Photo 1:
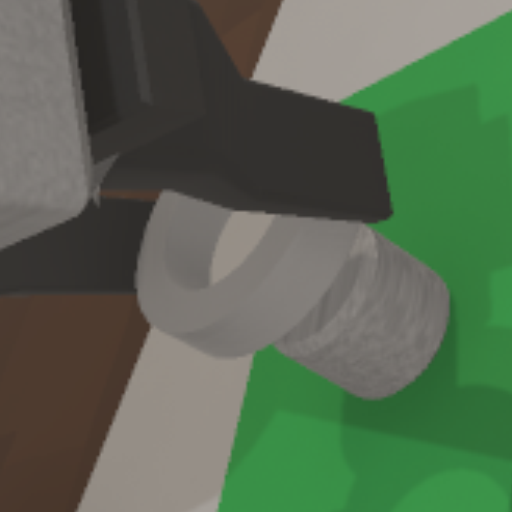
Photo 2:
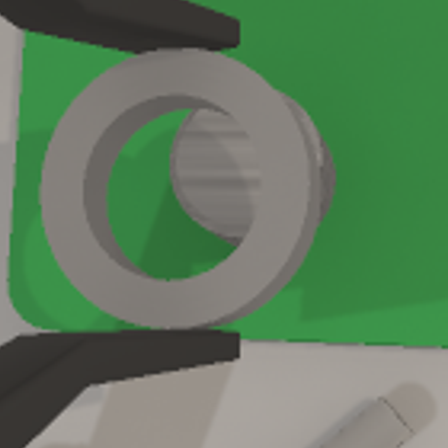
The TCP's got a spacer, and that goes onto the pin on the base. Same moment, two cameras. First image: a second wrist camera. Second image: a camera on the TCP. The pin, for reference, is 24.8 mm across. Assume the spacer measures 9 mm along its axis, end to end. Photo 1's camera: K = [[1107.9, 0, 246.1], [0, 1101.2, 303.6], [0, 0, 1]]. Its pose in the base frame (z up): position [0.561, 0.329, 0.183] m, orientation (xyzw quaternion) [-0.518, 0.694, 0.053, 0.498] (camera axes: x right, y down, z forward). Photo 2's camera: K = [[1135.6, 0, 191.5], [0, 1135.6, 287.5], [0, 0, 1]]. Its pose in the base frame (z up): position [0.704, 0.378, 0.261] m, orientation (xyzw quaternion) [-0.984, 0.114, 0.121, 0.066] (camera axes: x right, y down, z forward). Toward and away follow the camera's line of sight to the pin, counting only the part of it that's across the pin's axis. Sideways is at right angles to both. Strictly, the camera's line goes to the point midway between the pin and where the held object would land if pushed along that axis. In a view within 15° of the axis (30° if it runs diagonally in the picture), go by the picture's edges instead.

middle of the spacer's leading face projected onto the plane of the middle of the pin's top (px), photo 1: (349, 288)
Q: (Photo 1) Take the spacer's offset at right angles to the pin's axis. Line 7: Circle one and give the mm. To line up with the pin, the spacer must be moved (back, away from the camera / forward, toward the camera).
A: Back, away from the camera, 9.6 mm
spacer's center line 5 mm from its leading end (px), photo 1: (244, 221)
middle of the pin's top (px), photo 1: (313, 282)
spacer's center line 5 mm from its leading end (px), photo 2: (178, 191)
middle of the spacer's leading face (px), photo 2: (189, 196)
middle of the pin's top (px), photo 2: (241, 158)
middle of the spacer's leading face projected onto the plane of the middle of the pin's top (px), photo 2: (216, 215)
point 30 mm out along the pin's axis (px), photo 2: (194, 110)
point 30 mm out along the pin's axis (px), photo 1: (166, 190)
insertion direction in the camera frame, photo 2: [0.25, 0.10, 0.96]
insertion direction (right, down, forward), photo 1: [0.75, 0.44, 0.50]
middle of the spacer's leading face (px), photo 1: (269, 237)
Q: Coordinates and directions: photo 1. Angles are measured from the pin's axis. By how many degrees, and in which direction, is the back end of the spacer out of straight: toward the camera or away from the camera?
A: 3.2°, toward the camera
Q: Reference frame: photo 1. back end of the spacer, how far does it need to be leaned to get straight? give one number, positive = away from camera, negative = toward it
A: +3.2°
